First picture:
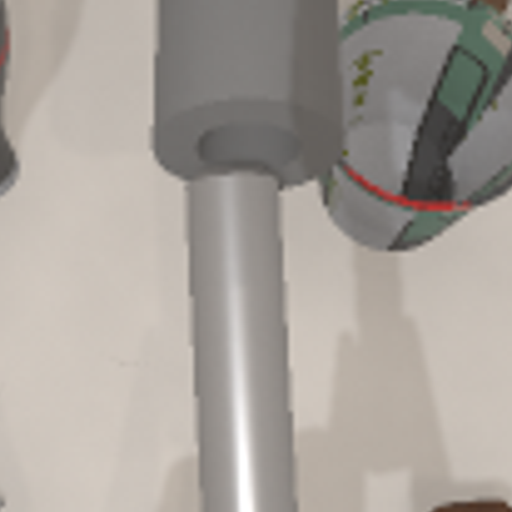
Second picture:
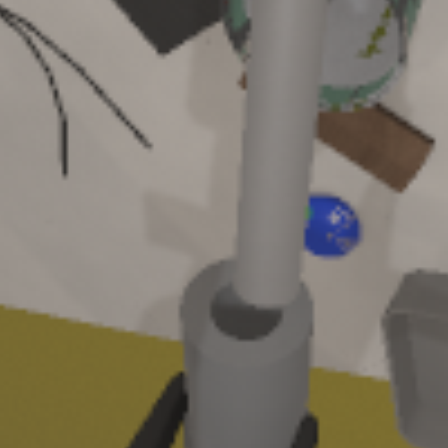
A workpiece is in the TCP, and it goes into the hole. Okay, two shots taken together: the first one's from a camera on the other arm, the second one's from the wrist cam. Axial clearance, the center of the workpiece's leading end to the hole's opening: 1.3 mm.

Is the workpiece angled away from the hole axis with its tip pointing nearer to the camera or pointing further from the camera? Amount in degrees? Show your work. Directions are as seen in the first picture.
If it were straight, the workpiece would be seen about 62° from end-on
It's seen about 79° from end-on
Its back end leans 79 - 62 = 17° further from the camera, so its tip points nearer to the camera
Final answer: 17° nearer
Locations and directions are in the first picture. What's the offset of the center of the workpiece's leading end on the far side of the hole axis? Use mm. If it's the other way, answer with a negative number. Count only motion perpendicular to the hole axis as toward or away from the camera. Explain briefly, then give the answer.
The first picture: tip at (231, 175), hole at (248, 148)
The second picture: tip at (266, 291), hole at (246, 309)
Let g be the gap along the axis, d the offset away from the first picture's camera, and s the offset to the right in the first picture
s ≈ -1.8 mm
In the first picture it looks 2.8 mm out along the axis: 0.88 g + 0.48 d = 2.8
In the second picture it looks 2.8 mm out along the axis: 0.56 g + 0.77 d + 0.31 s = 2.8
Solving: g = 1.3 mm, d = 3.4 mm
Final answer: 3.4
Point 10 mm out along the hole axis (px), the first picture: (249, 235)
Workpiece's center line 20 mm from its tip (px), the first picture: (241, 364)
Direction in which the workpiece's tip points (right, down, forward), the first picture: [-0.06, -0.98, 0.17]
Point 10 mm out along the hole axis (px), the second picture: (246, 270)
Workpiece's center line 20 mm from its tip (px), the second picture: (275, 180)
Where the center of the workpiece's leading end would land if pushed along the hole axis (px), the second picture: (266, 296)
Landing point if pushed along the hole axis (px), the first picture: (231, 164)
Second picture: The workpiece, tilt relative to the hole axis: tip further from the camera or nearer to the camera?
Nearer
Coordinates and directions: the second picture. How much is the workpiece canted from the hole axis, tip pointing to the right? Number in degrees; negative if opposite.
-3
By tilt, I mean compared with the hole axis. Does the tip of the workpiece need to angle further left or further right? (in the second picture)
Further right
